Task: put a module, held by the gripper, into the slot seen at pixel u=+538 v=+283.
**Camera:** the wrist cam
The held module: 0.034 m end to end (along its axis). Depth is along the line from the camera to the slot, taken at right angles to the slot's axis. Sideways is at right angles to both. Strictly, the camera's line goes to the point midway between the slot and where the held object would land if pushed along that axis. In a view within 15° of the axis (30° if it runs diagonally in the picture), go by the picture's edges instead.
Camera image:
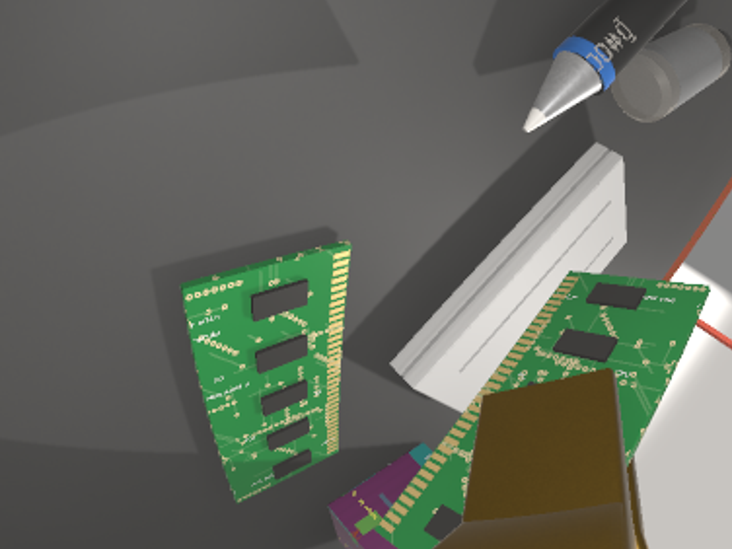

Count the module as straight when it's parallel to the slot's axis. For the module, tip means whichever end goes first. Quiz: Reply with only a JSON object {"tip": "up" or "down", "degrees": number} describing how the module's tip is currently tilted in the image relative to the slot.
{"tip": "down", "degrees": 20}

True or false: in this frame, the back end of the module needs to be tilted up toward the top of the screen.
False

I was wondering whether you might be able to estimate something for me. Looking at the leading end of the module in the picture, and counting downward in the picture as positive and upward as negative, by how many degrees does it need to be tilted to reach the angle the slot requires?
-20°

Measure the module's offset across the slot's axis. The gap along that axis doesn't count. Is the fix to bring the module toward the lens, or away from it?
Away from the lens, 42 mm.

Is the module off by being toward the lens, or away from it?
Toward the lens, 42 mm.

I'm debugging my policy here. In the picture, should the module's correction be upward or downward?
Upward

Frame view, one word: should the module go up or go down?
up

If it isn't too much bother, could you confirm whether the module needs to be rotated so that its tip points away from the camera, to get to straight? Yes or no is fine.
No

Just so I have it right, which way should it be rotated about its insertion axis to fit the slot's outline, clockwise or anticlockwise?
Anticlockwise

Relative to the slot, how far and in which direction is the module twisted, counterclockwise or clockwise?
It's twisted 16° clockwise.

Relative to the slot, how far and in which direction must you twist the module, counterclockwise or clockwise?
Twist it 16° counterclockwise.
